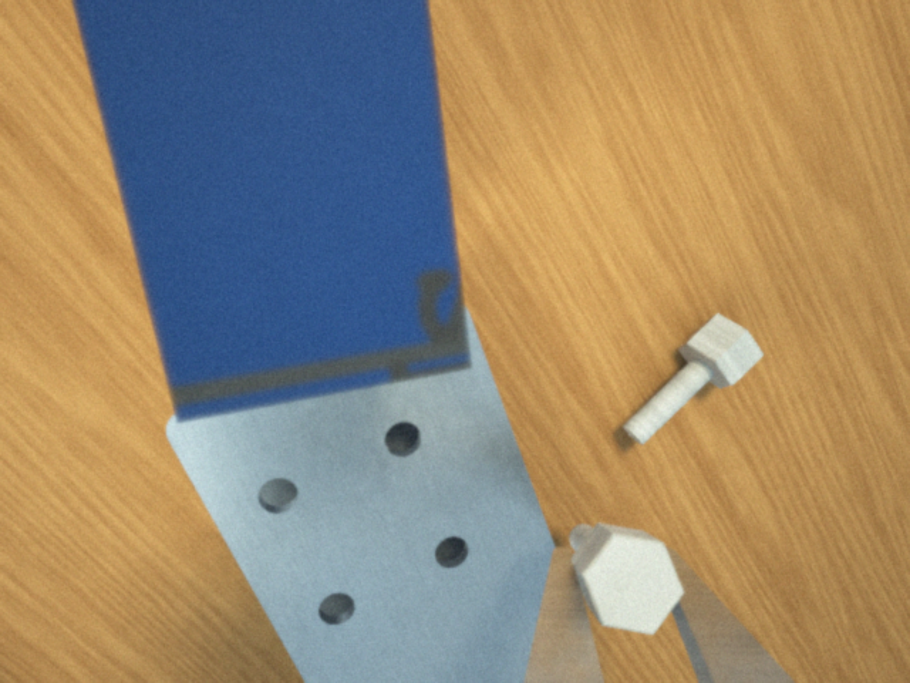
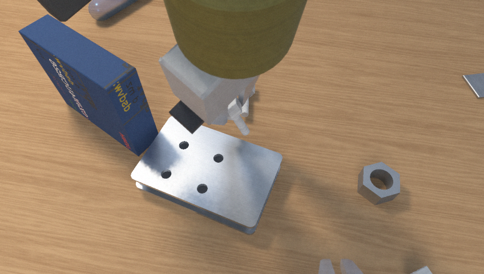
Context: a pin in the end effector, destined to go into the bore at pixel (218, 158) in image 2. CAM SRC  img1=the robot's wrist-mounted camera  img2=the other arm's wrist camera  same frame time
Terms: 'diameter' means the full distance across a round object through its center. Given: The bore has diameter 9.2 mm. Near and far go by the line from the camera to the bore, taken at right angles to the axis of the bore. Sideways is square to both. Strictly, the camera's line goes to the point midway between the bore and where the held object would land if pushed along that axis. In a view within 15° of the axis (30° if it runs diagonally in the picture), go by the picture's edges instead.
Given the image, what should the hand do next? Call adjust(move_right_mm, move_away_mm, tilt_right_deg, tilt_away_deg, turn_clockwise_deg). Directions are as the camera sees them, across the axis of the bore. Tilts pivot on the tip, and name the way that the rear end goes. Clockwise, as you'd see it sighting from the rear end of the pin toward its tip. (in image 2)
adjust(-26.1, -26.4, 24, -5, 0)
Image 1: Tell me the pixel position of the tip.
(583,538)
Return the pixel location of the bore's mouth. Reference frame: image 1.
(451,552)
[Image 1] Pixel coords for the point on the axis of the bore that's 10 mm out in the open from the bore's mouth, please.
(461,574)
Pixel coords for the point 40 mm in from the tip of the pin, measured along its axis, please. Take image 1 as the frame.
(627,578)
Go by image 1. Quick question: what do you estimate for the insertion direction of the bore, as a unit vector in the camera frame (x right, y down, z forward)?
[-0.24, -0.19, 0.95]
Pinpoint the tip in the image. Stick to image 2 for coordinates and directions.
(245,132)
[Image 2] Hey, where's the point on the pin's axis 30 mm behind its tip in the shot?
(233,112)
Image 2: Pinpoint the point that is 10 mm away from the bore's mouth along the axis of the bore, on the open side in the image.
(217,152)
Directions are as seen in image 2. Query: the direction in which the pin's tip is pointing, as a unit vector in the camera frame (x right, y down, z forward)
[0.39, 0.57, 0.73]
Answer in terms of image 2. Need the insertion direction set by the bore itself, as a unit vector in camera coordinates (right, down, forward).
[-0.01, 0.56, 0.83]
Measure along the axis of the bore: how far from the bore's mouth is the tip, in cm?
0.28 cm
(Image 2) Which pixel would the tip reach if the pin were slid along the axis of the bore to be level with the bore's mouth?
(245,133)
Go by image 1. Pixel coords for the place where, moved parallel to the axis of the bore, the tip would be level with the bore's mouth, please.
(578,533)
